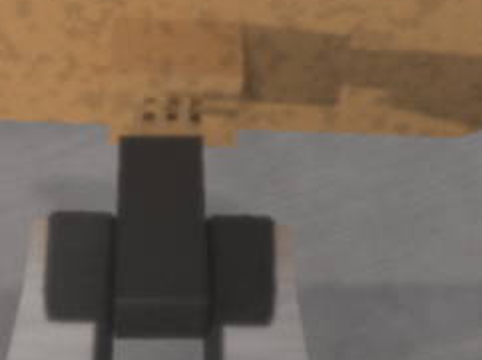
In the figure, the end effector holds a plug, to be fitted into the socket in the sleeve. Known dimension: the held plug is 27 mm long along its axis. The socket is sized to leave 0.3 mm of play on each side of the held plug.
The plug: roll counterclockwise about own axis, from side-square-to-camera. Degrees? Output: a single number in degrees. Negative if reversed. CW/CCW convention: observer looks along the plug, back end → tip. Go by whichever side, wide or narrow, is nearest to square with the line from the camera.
-1

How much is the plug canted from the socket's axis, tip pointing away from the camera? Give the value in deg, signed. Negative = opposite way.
+3

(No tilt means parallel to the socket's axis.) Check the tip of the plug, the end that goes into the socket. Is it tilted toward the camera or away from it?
Away from it

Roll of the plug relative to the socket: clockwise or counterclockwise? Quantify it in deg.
2° counterclockwise

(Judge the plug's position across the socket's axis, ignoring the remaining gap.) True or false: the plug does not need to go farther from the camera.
False

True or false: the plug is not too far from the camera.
True

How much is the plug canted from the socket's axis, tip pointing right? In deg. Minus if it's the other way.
-1
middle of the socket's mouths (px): (173, 110)
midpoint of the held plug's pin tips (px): (160, 112)
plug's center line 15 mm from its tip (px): (160, 218)
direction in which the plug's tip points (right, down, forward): [-0.01, -0.67, 0.75]
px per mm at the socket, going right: 9.1
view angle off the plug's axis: 45°
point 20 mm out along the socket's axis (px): (172, 260)
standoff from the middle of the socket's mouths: 2.0 mm
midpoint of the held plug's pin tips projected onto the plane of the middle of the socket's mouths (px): (160, 98)
